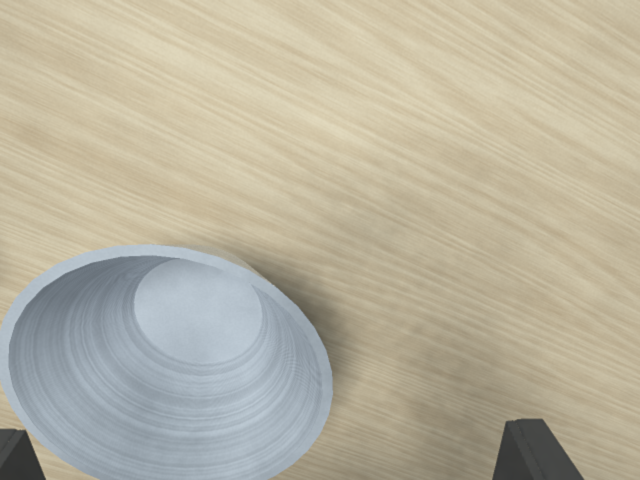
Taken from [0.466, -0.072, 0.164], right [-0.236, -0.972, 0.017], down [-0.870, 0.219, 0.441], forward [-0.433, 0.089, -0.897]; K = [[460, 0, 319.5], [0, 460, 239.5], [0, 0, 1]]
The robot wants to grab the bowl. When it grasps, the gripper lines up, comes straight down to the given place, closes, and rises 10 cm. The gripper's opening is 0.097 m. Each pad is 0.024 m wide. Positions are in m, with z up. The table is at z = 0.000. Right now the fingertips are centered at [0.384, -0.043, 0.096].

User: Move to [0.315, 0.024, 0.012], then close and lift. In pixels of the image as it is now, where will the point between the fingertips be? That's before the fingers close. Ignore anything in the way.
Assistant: [186, 426]

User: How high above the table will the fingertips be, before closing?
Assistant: 0.012 m

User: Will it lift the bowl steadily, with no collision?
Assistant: No
